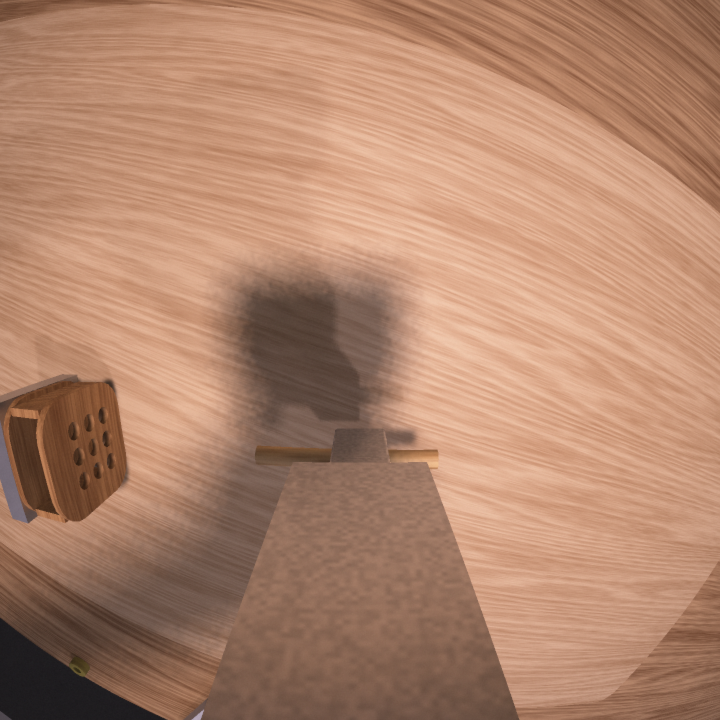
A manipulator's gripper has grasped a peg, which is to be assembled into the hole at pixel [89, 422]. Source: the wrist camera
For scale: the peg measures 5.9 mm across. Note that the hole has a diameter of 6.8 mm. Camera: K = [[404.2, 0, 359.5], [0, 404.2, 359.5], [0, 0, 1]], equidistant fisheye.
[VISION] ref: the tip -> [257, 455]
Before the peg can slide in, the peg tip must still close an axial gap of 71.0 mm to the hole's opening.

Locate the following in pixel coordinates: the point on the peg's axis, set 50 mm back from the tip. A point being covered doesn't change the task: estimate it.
[422, 459]
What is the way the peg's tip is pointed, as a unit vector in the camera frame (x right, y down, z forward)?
[-1.00, -0.01, 0.03]
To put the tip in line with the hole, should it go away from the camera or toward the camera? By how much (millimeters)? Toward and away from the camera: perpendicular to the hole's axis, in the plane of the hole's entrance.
Away, 7.0 mm
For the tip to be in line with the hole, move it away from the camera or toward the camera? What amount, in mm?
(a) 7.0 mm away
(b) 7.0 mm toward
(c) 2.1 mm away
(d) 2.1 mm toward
a
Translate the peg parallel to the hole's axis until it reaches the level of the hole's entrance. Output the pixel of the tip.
[77, 439]
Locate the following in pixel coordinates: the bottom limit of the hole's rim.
[88, 431]
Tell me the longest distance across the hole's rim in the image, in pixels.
18 px
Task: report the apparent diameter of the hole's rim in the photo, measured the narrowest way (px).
10 px
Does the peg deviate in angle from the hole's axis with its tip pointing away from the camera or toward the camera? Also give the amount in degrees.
Away, 1.1°
